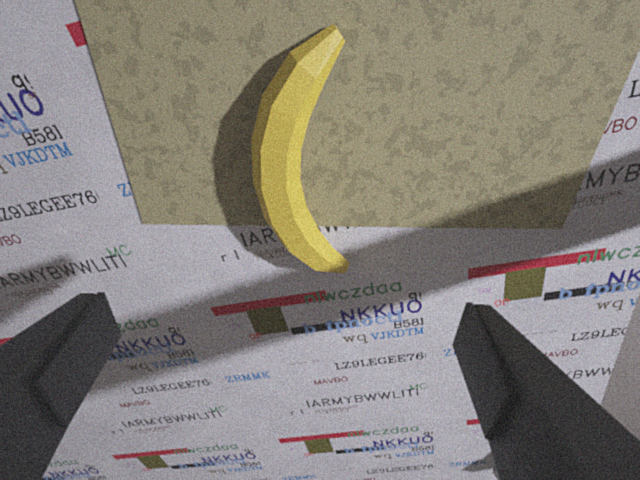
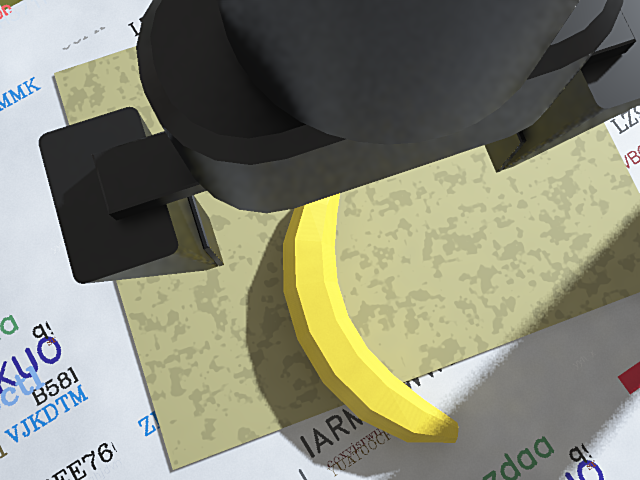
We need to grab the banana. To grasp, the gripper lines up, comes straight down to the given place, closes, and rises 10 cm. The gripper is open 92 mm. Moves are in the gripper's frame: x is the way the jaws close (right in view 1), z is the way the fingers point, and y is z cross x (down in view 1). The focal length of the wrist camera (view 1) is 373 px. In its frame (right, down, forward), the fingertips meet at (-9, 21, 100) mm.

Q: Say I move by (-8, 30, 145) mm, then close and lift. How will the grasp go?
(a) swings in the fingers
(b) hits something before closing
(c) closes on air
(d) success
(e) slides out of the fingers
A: d

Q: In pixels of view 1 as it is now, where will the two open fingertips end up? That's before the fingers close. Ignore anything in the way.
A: (223, 181) and (368, 185)

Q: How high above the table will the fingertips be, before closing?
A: 8 mm
